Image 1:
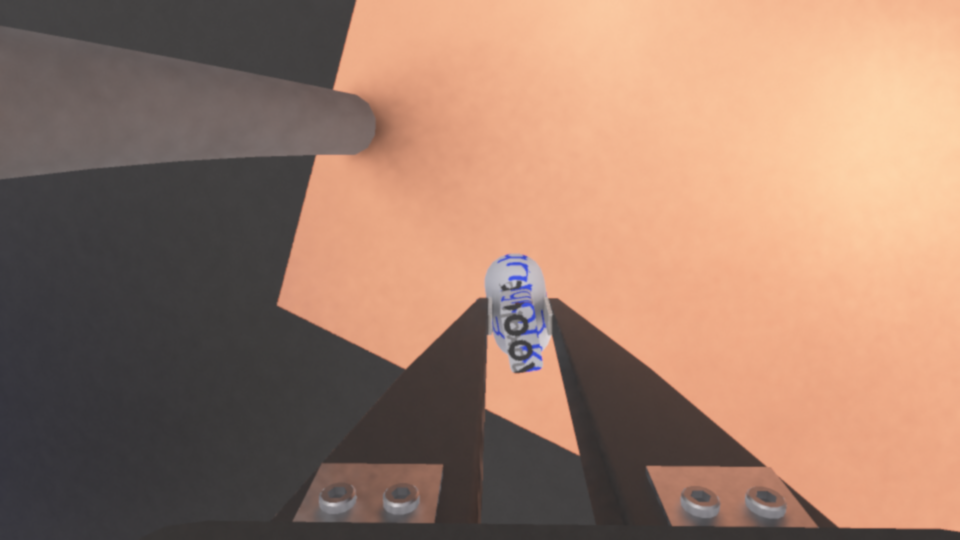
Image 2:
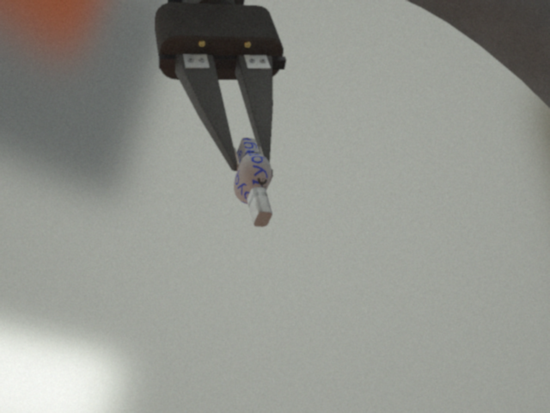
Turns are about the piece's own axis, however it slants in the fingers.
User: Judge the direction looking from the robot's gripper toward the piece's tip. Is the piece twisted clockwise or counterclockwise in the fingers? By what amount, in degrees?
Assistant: Counterclockwise, 10°
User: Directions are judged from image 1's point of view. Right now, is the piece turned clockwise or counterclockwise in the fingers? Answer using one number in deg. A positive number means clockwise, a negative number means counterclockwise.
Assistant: -10
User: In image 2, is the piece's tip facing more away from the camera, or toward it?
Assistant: Toward
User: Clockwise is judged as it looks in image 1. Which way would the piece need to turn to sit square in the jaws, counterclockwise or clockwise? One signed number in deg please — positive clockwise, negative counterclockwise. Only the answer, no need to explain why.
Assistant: 10
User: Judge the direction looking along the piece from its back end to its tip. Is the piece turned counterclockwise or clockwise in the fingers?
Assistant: Counterclockwise
